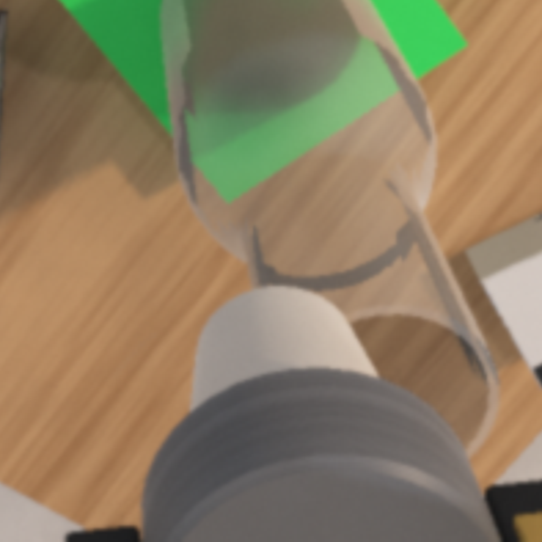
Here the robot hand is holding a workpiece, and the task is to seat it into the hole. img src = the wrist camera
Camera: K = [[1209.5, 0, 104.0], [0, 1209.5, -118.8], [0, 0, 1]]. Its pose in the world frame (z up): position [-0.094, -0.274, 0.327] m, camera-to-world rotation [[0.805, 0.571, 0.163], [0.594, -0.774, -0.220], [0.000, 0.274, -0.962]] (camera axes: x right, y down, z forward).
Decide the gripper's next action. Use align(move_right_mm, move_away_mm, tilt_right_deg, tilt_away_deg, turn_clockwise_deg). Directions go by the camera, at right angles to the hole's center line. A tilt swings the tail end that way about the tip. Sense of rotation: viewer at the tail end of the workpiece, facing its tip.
align(14.2, 12.4, 0, 0, 0)
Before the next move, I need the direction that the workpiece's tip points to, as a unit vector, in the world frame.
[0.00, 0.00, -1.00]
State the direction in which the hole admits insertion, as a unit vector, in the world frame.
[0.00, 0.00, -1.00]
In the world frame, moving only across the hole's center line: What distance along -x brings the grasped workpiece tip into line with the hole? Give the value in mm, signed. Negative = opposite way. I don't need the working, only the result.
-18.6
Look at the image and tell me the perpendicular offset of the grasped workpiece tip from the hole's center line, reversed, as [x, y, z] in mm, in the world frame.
[18.6, 3.6, 0.0]
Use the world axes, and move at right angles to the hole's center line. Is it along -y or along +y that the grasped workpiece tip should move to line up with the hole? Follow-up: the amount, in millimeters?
3.6 mm +y
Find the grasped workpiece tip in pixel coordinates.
(275, 355)
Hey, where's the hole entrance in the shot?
(387, 401)
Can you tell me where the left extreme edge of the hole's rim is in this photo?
(289, 424)
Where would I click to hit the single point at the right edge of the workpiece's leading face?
(353, 337)
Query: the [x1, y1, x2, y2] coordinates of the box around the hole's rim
[286, 314, 488, 484]
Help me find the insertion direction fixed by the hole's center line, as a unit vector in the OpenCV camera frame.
[0.00, -0.27, 0.96]
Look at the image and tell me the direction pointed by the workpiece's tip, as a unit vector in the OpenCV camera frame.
[0.00, -0.27, 0.96]
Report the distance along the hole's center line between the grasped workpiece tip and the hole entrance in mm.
0.2 mm
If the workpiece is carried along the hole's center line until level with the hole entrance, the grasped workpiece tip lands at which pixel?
(275, 354)
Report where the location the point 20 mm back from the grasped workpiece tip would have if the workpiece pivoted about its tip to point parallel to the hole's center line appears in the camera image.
(296, 454)
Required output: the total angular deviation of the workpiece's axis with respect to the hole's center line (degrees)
0
